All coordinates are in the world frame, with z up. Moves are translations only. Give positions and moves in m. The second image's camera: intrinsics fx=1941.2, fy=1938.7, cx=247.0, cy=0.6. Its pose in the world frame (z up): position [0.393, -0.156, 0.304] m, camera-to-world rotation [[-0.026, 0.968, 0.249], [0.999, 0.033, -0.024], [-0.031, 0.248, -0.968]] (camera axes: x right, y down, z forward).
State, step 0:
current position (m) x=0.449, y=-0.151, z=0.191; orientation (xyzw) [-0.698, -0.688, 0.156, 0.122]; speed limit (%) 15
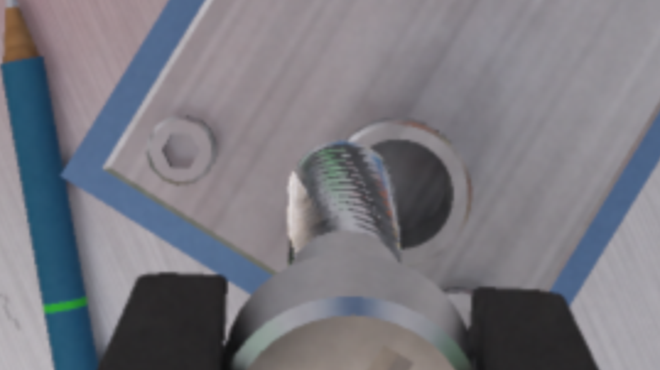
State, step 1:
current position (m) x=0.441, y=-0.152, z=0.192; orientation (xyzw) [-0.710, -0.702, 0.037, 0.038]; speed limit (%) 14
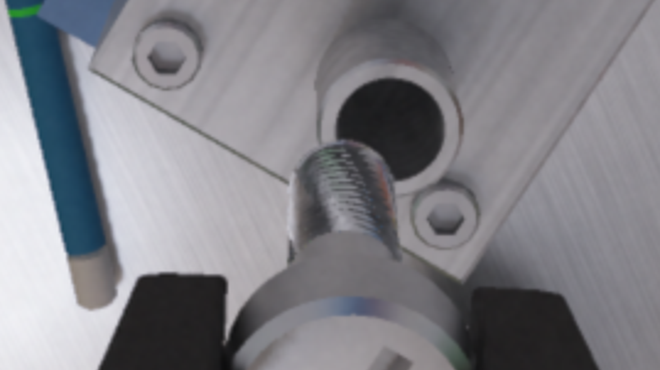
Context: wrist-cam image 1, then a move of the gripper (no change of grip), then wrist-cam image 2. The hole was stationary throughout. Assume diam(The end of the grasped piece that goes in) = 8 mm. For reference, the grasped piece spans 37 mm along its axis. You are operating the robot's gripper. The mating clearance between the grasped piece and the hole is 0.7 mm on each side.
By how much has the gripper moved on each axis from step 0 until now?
x=-0.008, y=-0.001, z=0.001
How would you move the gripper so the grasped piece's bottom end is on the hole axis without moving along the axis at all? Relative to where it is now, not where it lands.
x=0.001, y=0.004, z=0.000
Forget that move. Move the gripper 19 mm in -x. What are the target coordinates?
x=0.422, y=-0.152, z=0.192
